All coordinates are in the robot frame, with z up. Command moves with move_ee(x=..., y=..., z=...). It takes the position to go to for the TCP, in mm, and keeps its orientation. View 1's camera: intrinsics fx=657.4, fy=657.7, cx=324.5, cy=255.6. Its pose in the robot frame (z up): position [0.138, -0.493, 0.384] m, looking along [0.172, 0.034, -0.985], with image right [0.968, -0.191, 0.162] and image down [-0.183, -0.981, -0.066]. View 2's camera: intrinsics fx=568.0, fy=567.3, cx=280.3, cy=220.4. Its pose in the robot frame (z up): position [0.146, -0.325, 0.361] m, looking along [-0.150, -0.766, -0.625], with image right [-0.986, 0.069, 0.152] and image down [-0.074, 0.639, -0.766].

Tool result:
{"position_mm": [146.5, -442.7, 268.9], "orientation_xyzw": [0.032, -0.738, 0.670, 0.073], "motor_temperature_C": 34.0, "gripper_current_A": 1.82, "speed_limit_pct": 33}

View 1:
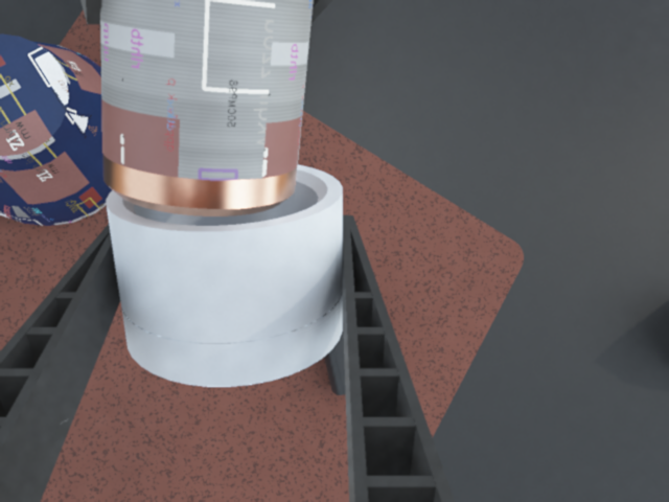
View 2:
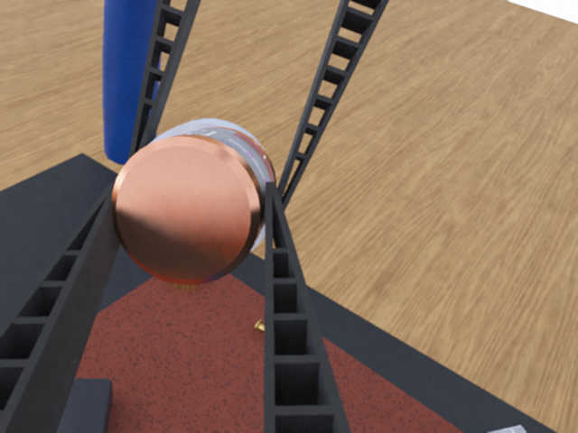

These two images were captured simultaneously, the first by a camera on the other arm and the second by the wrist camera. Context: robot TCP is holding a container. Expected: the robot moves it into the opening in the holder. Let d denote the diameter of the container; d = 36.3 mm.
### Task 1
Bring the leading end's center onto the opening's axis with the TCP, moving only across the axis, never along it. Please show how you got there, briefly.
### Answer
Now at [146.5, -442.7, 268.9]
Move by [5.3, 1.9, -4.9]
x: 146.5 + 5.3 = 151.8
y: -442.7 + 1.9 = -440.8
z: 268.9 - 4.9 = 264.0
Answer: move_ee(x=151.8, y=-440.8, z=264.0)
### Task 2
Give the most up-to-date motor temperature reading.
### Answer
34.0 C
